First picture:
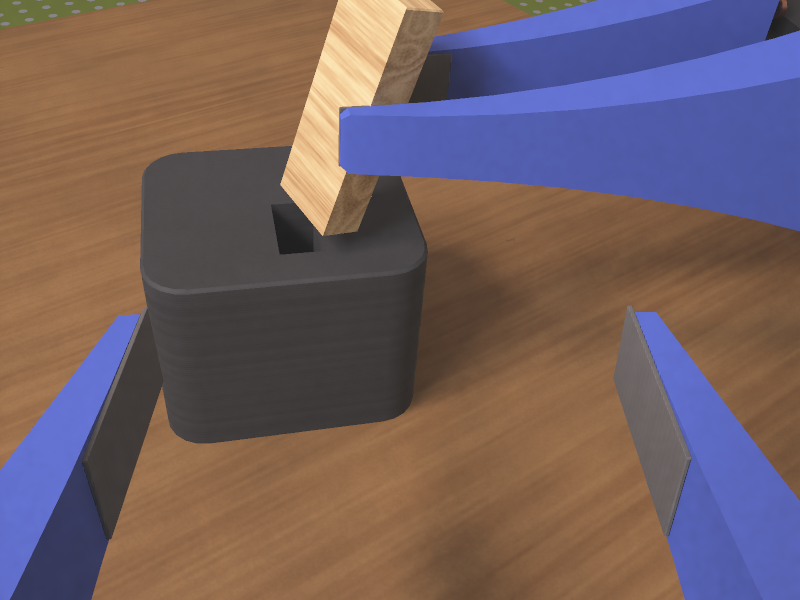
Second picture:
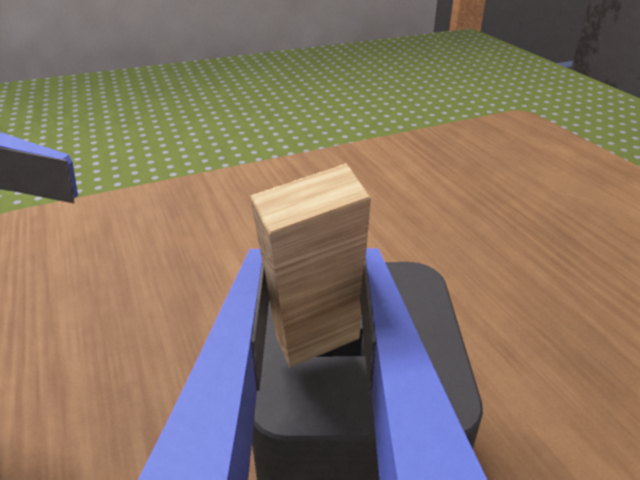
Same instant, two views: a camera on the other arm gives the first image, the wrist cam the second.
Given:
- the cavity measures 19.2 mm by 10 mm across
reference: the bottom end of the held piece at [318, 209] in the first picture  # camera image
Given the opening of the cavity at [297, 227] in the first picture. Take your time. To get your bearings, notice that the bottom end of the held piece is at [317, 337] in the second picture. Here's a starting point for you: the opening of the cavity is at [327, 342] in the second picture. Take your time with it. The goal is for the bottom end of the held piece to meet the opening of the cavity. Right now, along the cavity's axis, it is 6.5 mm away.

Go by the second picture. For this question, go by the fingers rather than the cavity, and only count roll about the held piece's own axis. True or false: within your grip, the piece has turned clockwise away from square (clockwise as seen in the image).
False
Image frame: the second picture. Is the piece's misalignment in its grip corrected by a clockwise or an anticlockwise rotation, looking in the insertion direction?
Clockwise
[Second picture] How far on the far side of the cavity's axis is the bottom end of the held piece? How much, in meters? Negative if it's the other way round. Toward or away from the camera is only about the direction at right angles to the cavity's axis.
-0.0045
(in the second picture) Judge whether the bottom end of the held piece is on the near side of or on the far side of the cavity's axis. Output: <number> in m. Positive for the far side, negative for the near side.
-0.0045
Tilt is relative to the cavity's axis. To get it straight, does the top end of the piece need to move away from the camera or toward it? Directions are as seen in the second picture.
Away
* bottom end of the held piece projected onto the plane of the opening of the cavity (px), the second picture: [317, 355]
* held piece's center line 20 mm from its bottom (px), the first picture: [345, 132]
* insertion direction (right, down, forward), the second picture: [0.00, 0.81, 0.59]
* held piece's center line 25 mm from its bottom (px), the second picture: [314, 282]
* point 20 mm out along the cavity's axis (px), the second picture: [327, 284]
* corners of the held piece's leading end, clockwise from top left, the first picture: [279, 185], [314, 182], [356, 232], [322, 237]
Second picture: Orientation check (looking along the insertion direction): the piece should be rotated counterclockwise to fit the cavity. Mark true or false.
False
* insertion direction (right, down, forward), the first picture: [-0.06, 0.75, 0.66]
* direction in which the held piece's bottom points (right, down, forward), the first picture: [-0.34, 0.73, 0.59]
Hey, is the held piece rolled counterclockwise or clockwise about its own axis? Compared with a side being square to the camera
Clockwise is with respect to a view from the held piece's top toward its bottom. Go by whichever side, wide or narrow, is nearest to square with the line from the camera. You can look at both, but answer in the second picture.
counterclockwise
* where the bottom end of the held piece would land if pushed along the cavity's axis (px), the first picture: [318, 232]
